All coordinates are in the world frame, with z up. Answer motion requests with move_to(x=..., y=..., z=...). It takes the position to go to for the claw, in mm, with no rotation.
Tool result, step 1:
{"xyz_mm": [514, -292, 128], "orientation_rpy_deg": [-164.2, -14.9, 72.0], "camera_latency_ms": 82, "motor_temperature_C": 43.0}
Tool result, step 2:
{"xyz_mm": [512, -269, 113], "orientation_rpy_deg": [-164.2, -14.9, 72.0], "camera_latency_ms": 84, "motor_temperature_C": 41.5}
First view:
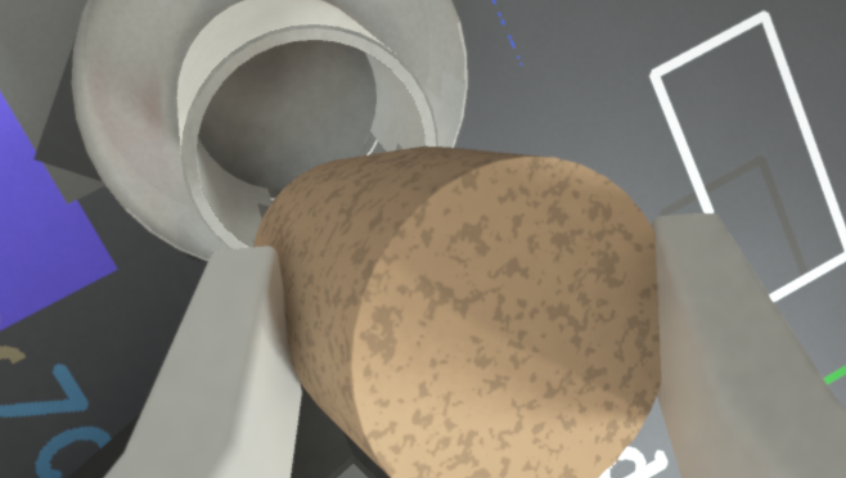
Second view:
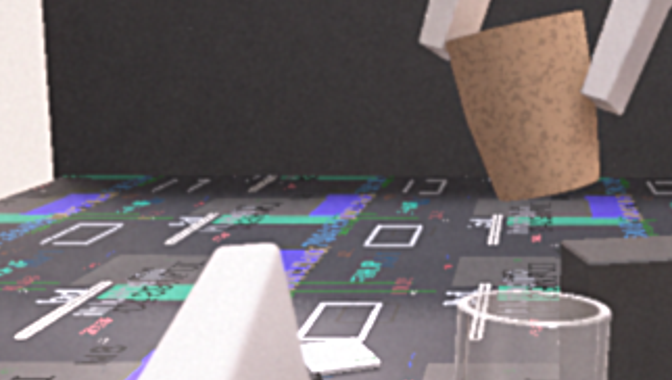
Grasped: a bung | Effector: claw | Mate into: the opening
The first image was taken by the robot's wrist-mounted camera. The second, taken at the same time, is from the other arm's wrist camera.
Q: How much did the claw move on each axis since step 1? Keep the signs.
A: [-2, 23, -15]
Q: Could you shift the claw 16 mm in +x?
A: move_to(x=528, y=-269, z=113)
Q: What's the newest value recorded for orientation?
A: [-164.2, -14.9, 72.0]
